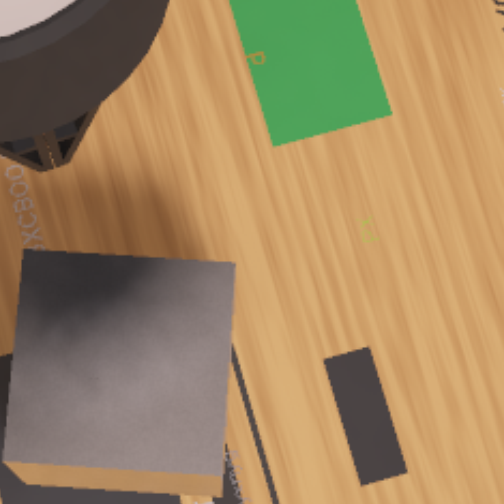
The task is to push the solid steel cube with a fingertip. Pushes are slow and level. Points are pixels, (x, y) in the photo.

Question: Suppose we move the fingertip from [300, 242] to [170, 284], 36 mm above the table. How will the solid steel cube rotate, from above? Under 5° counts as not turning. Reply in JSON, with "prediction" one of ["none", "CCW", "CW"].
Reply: {"prediction": "CCW"}
